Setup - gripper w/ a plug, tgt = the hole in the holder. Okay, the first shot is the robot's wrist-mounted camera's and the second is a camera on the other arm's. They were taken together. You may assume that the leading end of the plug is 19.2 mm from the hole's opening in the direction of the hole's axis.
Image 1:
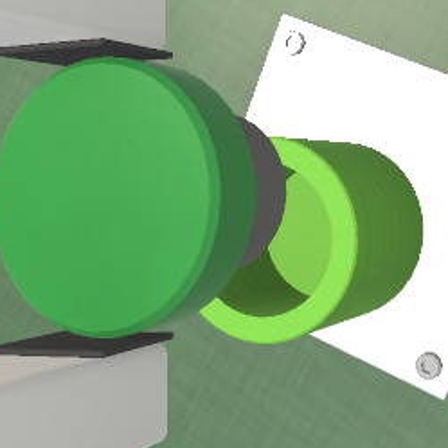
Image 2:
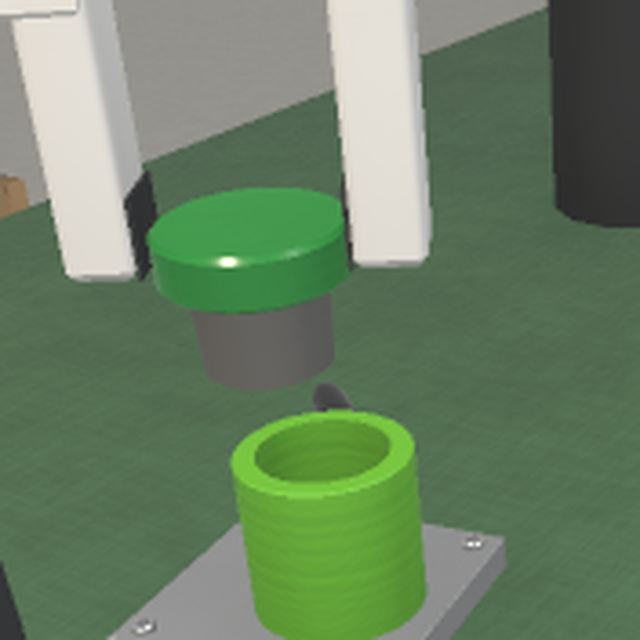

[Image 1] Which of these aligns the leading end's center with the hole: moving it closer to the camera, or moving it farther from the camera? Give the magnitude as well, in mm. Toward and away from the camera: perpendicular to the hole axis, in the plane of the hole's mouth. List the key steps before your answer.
Image 1: leading end at [216, 191], hole at [261, 238]
Image 2: leading end at [269, 359], hole at [322, 450]
Let g be the gap along the axis, d the offset away from image 1's camera, and s the offset downward in image 1
s ≈ -8.5 mm
In image 1 it looks 6.3 mm out along the axis: 0.48 g + 0.88 d + 0.04 s = 6.3
In image 2 it looks 18.9 mm out along the axis: 0.89 g - 0.45 d - 0.05 s = 18.9
Solving: g = 19.3 mm, d = -3.0 mm
So: farther, 3.0 mm

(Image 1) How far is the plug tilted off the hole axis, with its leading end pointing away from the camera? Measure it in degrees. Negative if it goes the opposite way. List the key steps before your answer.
If it were straight, the plug would be seen about 31° from end-on
It's seen about 34° from end-on
Its rear end leans 34 - 31 = 3° farther from the camera, so its leading end points closer to the camera
So: -3
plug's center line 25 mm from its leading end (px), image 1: [113, 195]
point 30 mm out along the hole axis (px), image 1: [165, 251]
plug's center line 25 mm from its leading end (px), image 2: [251, 239]
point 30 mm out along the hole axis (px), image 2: [305, 311]
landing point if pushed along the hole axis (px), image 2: [282, 446]
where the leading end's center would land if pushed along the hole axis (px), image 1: [273, 190]

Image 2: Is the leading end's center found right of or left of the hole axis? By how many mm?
left, 8.0 mm
